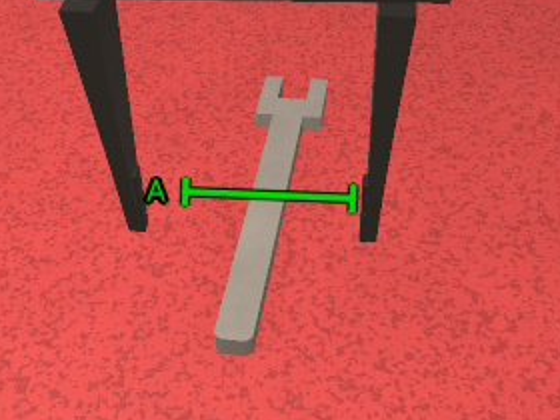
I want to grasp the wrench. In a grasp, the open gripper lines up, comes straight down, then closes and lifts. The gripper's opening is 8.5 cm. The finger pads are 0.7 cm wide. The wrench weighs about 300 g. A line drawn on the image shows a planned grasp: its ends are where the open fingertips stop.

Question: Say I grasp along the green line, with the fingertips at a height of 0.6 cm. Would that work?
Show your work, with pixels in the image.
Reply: Open fingertips: [185, 191] and [352, 198]
Way in: clear.
The fingers overlap it by 0.4 cm from their tips.
Width at the pads: 1.6 cm
Once gripped, the pads press on it head-on.
Weight: about 300 g
Center of mass: [273, 181], 1.2 cm horizontally from the middle of where it's gripped
The pads can hold that.
Answer: Yes.
